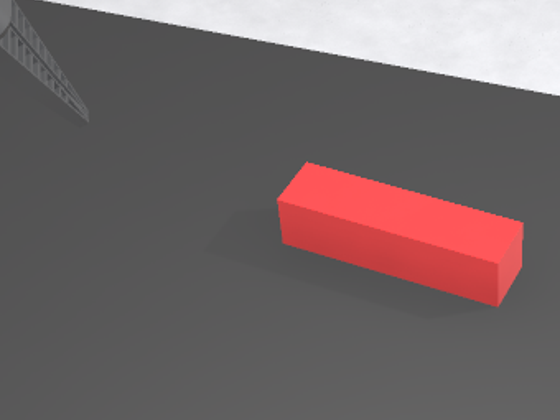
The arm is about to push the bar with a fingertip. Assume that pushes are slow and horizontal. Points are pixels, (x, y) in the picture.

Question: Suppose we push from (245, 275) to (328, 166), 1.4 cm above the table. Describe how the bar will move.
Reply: It slides, and turns clockwise by about 35° (seen from above).
